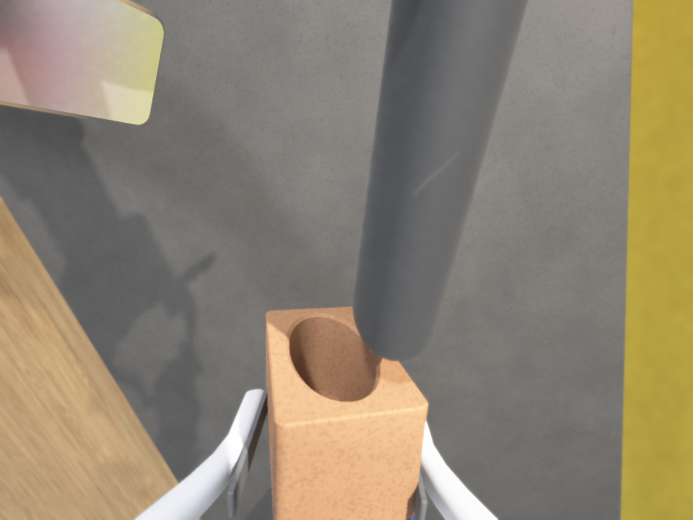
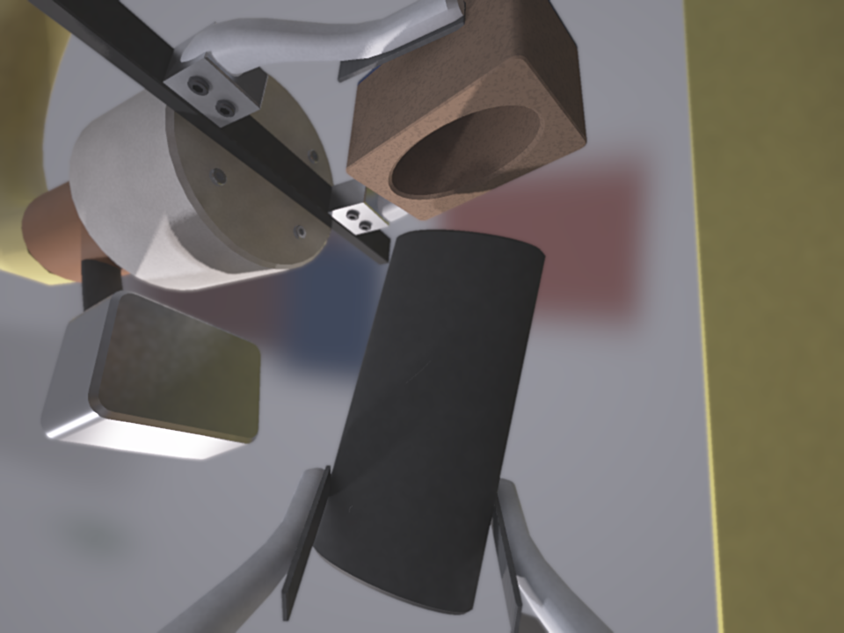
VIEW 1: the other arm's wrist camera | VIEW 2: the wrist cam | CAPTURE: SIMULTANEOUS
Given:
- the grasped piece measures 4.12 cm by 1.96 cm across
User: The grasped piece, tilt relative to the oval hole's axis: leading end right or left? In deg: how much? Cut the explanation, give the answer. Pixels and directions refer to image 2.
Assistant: 12° right

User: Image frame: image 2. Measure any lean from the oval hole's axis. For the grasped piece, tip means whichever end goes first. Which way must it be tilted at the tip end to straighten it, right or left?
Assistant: left

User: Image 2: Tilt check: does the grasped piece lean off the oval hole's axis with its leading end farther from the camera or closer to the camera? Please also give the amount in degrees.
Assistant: 8° closer

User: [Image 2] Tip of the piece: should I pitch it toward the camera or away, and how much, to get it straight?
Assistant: Away, 8°

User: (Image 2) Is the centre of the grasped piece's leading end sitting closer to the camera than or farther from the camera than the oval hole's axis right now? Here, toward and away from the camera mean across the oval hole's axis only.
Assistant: Farther

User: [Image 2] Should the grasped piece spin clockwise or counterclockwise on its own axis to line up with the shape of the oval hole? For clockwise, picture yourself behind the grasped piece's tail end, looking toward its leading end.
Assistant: Counterclockwise

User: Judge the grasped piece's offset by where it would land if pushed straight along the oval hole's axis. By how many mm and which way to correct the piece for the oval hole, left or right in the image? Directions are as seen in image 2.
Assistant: 2.6 mm left

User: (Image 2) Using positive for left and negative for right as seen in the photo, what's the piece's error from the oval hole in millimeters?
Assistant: -2.6 mm

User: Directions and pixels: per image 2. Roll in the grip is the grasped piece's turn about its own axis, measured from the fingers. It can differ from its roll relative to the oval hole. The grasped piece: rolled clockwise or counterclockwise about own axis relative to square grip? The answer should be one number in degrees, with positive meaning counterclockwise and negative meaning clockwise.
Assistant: 23
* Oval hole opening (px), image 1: (330, 347)
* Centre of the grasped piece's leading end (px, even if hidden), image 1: (394, 302)
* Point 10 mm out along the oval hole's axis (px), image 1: (331, 311)
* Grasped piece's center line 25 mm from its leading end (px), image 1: (414, 201)
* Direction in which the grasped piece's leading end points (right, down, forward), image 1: [-0.10, 0.87, 0.49]
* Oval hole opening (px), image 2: (458, 159)
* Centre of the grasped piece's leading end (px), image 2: (467, 244)
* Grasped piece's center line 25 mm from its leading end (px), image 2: (445, 335)
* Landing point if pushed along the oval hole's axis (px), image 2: (468, 197)
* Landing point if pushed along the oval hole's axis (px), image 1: (389, 358)
